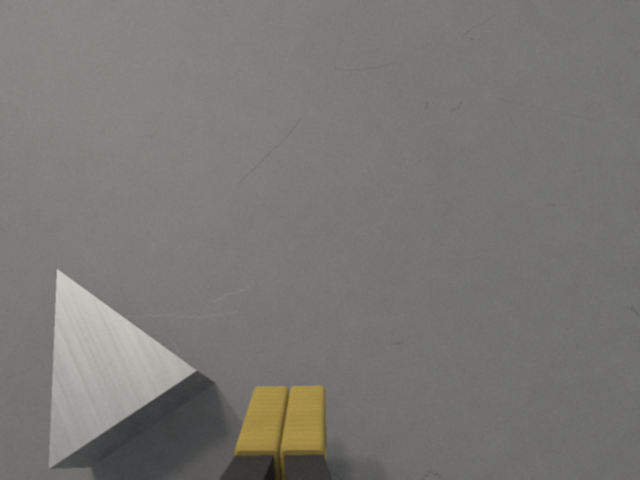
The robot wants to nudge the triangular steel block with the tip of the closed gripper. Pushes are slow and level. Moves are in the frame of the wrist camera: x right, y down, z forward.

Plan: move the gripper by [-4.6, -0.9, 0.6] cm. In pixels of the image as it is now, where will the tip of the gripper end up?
[108, 364]

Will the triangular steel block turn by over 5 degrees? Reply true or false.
true
